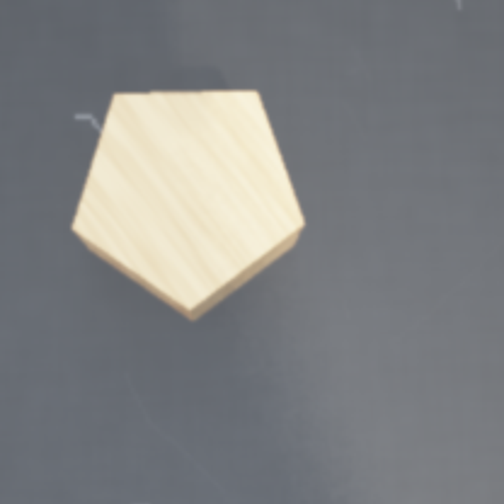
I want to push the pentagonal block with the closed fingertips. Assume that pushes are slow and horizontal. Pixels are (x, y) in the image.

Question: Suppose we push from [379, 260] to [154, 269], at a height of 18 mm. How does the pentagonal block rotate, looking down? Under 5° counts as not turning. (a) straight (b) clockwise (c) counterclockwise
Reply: b
